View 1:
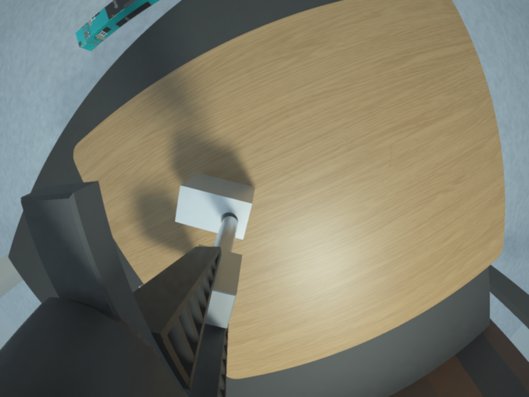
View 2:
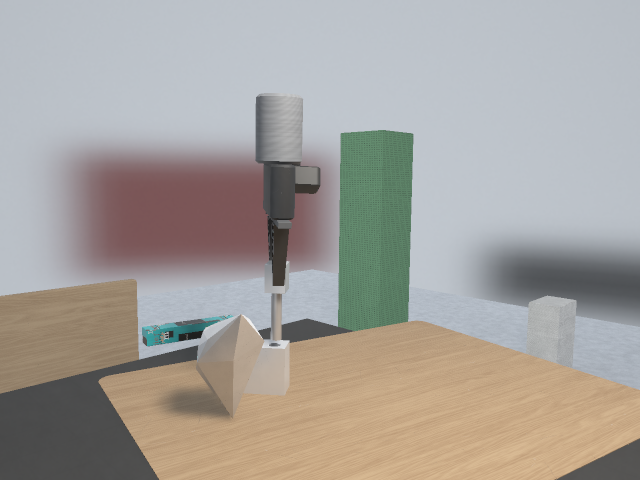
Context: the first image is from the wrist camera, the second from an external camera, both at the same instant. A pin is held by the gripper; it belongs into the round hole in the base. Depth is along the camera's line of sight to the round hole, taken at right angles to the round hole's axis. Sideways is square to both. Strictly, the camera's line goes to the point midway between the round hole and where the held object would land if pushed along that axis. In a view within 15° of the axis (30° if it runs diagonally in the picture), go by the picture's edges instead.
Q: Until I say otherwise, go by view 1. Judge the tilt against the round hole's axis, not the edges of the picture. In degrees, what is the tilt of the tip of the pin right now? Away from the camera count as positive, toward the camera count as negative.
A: -2.2°

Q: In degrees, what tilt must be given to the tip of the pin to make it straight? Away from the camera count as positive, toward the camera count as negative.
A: +2.2°

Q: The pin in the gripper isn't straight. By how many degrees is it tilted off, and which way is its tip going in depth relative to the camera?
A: 2.2°, tip toward the camera

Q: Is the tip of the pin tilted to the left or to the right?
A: The tip is tilted to the left.

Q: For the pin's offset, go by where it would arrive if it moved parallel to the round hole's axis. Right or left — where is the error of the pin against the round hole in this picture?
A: Right
